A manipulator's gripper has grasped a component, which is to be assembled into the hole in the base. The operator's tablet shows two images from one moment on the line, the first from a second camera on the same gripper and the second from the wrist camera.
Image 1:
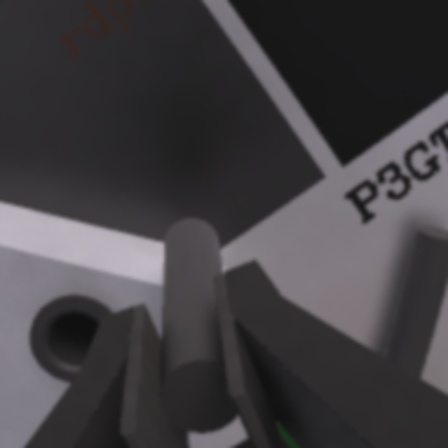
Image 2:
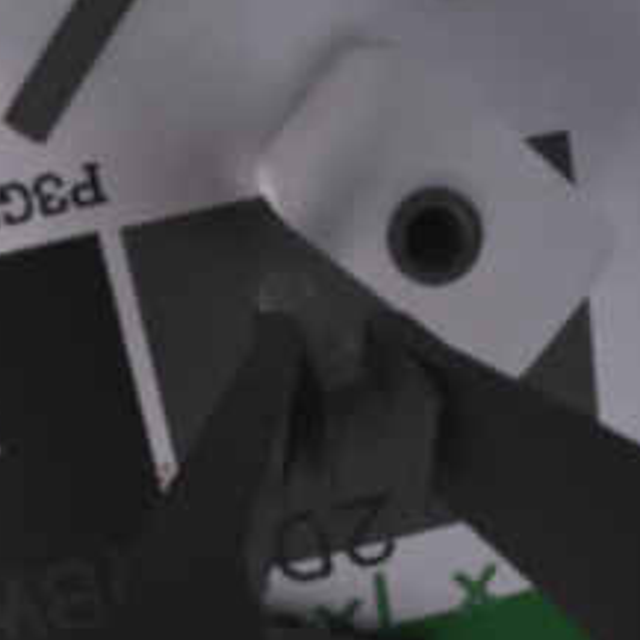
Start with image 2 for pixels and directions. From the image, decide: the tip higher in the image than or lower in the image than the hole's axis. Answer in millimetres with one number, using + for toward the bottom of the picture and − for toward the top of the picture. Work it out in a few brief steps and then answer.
Tip at (285, 296), hole at (436, 237)
Gap along the axis ≈ 2.0 mm
Pushed straight in, it lands at (283, 294)
Its miss has a component of 57.8 px toward the bottom of the picture
Scale that way ≈ 4.9 px/mm
Offset = 57.8 / 4.9 = 11.8 mm
Final answer: 11.8

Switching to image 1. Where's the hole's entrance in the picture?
(76, 341)

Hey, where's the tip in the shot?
(191, 244)

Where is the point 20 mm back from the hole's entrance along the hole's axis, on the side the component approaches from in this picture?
(65, 384)

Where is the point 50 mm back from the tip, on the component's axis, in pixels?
(198, 347)

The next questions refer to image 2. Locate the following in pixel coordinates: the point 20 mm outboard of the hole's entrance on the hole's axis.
(467, 260)

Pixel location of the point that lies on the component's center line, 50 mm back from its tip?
(332, 381)

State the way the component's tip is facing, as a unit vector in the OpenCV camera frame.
[0.00, -0.29, 0.96]

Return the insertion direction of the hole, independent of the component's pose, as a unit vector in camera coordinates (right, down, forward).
[0.00, -0.29, 0.96]

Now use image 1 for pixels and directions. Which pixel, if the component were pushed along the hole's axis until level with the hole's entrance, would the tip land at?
(191, 241)
